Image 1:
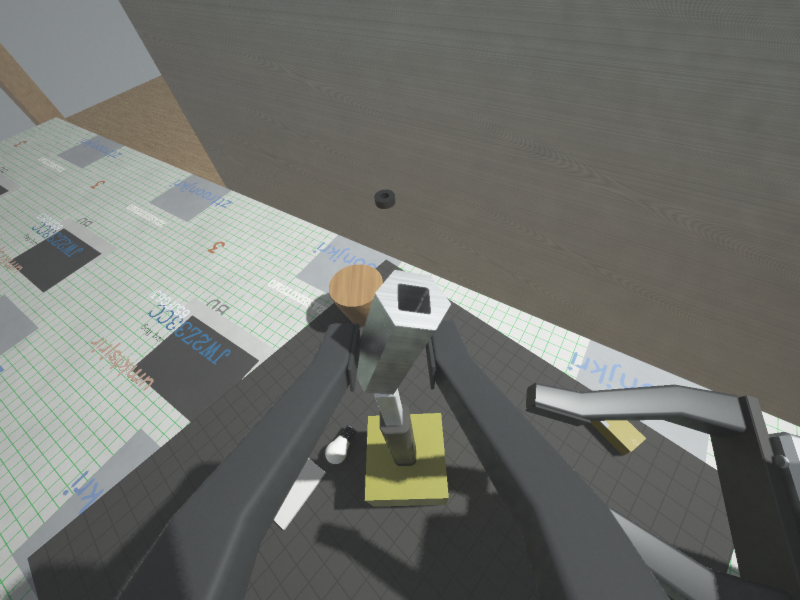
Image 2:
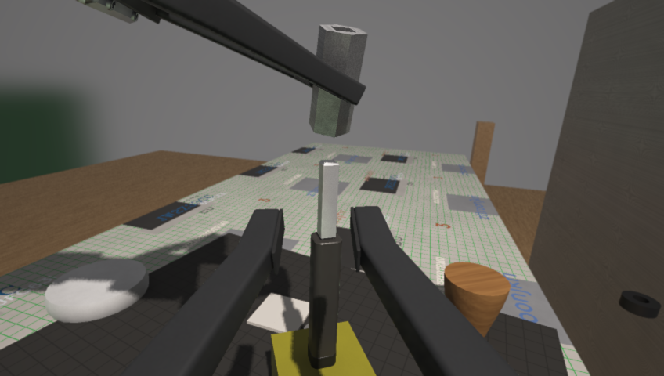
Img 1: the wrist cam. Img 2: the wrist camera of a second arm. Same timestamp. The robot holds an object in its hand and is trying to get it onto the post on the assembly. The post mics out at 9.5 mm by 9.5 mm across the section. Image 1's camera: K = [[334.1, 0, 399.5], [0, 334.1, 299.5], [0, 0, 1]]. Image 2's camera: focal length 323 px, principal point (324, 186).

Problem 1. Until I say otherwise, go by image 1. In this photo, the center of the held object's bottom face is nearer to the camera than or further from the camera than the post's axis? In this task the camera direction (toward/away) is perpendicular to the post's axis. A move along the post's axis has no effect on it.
nearer
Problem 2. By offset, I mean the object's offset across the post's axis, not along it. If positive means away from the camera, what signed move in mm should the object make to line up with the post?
+0.9 mm
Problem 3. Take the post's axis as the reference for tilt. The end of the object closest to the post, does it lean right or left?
It leans left.
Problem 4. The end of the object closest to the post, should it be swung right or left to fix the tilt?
It should be swung right.
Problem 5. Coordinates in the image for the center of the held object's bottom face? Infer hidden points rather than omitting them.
(379, 370)
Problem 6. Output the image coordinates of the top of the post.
(384, 385)
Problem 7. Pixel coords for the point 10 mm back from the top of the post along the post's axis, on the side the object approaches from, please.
(381, 376)
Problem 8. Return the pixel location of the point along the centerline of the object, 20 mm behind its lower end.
(390, 346)
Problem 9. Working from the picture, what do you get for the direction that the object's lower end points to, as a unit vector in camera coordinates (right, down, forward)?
[-0.25, 0.58, 0.77]
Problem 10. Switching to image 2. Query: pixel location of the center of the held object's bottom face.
(328, 128)
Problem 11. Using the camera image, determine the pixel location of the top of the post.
(329, 161)
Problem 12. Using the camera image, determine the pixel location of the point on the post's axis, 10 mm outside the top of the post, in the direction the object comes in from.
(329, 143)
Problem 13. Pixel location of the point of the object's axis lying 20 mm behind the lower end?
(334, 92)
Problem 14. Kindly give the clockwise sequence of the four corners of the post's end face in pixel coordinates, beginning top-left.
(320, 159), (333, 159), (337, 162), (324, 162)
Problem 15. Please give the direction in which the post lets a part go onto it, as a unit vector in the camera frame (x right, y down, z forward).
[-0.03, 0.96, 0.29]
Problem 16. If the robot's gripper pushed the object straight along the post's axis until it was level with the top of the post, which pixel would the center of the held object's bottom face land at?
(327, 161)
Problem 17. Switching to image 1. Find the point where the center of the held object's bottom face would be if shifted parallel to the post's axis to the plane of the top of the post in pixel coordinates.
(384, 387)
